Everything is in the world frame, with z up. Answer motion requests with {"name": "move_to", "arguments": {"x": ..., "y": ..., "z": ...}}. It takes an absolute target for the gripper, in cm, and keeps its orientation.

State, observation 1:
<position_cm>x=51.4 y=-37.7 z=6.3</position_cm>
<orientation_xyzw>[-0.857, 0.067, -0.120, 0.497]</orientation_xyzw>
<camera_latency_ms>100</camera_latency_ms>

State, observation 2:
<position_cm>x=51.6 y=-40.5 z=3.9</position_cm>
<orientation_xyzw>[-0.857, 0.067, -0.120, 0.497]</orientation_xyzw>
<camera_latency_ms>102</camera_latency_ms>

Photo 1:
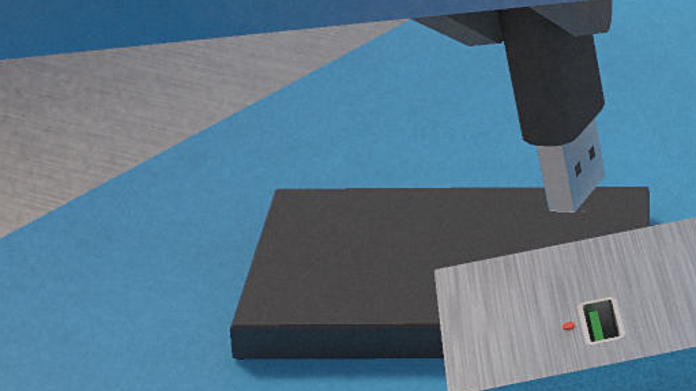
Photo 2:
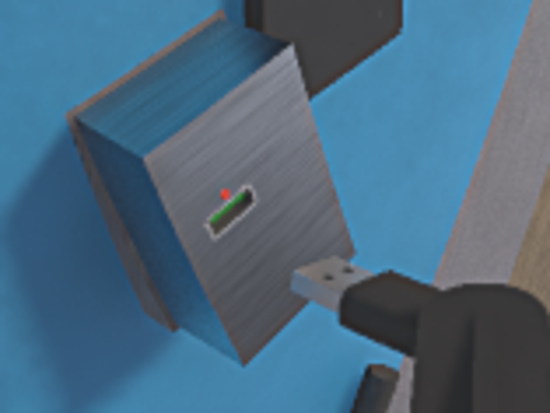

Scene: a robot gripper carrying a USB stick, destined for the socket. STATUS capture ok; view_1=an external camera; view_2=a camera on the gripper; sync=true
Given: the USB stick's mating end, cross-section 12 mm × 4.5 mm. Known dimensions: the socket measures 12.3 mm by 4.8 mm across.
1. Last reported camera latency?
102 ms

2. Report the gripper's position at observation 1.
x=51.4 y=-37.7 z=6.3

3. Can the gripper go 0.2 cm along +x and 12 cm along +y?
{"name": "move_to", "arguments": {"x": 51.8, "y": -28.5, "z": 3.9}}
